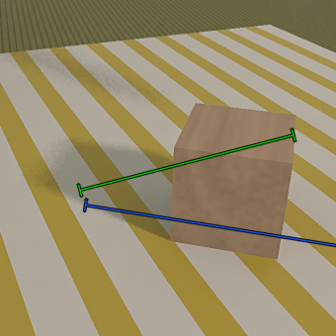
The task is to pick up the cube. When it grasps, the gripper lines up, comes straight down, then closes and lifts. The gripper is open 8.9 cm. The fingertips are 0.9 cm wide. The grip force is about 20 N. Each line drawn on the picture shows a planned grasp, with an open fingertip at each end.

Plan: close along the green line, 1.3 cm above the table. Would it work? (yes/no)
no
